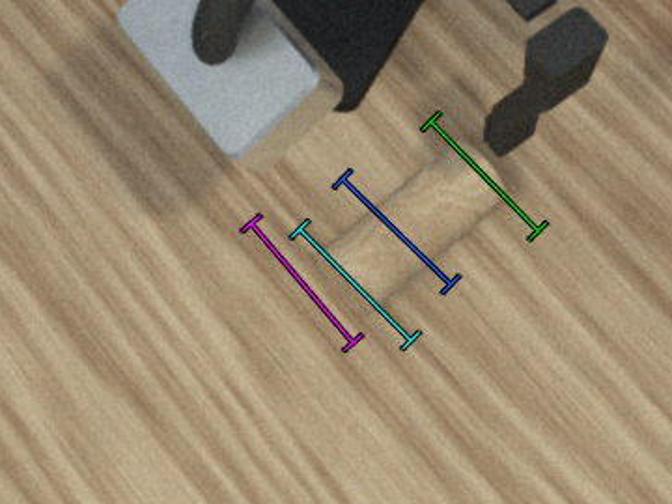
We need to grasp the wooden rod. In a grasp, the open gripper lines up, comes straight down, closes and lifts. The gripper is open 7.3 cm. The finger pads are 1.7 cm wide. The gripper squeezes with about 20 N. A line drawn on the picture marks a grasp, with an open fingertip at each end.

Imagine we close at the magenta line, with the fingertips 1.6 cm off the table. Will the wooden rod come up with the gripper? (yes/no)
no
